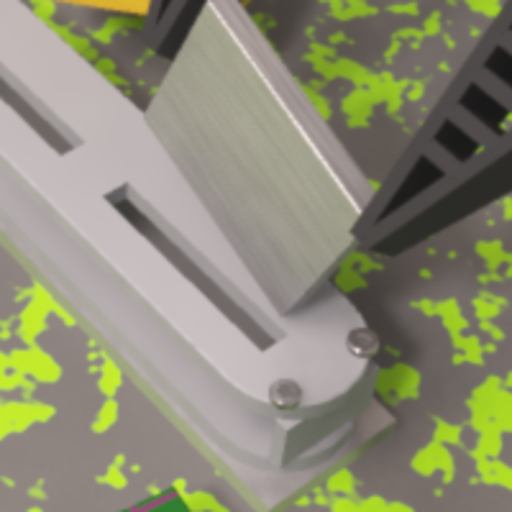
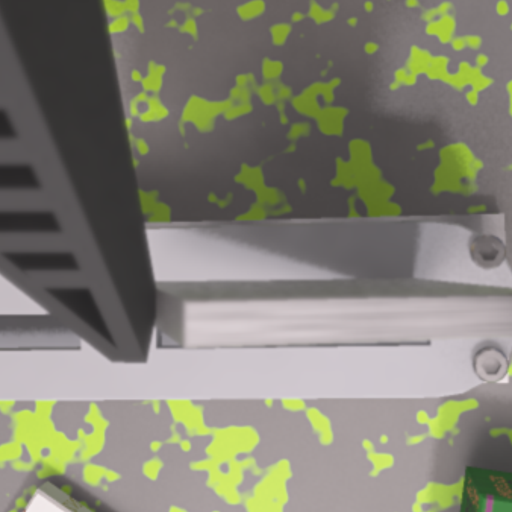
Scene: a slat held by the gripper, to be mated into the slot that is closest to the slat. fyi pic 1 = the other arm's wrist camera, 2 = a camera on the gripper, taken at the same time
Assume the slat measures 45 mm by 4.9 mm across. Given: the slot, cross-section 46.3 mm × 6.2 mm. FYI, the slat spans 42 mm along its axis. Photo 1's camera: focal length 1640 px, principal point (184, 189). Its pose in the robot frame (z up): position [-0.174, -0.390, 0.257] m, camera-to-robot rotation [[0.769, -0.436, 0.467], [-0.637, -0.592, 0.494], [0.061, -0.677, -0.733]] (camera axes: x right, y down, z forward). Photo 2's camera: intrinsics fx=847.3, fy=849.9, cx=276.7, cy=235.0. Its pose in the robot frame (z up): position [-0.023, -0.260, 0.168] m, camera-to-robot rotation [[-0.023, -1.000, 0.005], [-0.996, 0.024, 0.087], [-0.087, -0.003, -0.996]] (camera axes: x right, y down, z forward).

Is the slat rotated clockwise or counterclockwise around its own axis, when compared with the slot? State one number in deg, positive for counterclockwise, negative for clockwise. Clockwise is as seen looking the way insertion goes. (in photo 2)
-1.4
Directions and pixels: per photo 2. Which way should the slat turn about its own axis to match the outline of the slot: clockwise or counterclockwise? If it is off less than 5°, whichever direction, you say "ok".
ok
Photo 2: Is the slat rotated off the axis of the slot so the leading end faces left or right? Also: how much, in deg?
Left, 20.6°
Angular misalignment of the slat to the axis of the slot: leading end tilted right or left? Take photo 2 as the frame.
Left
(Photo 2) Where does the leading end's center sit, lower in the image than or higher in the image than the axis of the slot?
Higher
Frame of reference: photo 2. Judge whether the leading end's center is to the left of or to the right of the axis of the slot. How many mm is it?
Left, 0.5 mm
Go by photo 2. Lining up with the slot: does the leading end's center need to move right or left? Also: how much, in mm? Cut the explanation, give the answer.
Right, 0.5 mm
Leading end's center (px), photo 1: (220, 211)
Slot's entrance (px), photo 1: (192, 263)
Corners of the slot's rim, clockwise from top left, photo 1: (101, 196), (127, 182), (288, 335), (262, 352)
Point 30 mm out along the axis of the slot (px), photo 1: (203, 150)
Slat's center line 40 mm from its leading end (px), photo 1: (294, 108)
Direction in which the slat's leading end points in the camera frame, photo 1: [-0.28, 0.42, 0.86]
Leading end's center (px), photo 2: (283, 295)
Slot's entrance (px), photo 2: (291, 328)
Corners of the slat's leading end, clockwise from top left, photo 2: (138, 281), (415, 278), (415, 307), (138, 314)
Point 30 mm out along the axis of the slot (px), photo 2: (275, 352)
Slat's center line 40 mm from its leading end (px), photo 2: (382, 317)
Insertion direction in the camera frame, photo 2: [0.09, 0.00, 1.00]
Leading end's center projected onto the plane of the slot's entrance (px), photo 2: (288, 291)
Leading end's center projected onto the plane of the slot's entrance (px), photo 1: (216, 246)
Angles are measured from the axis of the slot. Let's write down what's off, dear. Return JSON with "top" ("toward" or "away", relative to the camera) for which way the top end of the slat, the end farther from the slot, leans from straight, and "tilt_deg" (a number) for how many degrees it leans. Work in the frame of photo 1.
{"top": "toward", "tilt_deg": 15.2}
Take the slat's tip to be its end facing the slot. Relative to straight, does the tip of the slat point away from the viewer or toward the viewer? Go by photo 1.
away
